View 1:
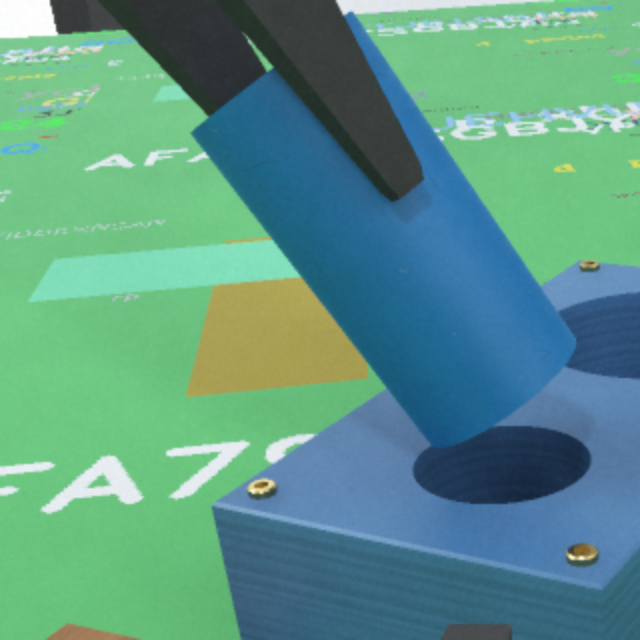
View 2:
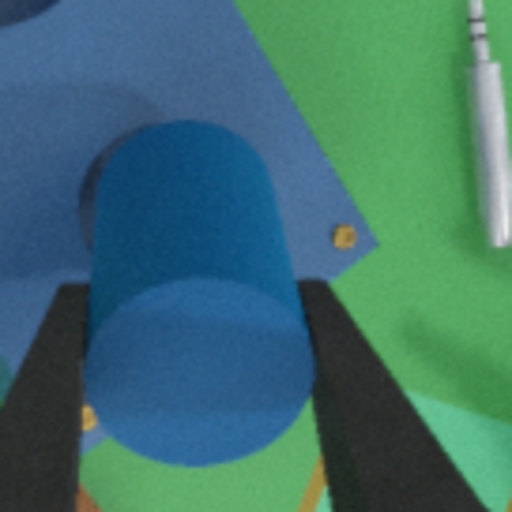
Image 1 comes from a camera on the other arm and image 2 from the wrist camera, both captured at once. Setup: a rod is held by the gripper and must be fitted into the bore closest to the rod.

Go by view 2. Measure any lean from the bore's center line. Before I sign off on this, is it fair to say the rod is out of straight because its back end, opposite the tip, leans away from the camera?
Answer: No
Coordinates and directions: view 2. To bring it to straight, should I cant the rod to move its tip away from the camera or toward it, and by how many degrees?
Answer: Tip toward the camera, 20°
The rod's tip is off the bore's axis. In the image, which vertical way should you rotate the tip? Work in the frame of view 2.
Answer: Down
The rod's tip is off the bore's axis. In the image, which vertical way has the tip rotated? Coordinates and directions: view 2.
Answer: Up
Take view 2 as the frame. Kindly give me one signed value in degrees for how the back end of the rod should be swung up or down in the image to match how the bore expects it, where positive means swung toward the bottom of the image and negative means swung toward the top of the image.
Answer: -24°
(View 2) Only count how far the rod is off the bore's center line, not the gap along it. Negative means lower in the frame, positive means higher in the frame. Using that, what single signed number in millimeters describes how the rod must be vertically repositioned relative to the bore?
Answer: -1.1 mm
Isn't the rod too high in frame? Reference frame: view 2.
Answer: Yes
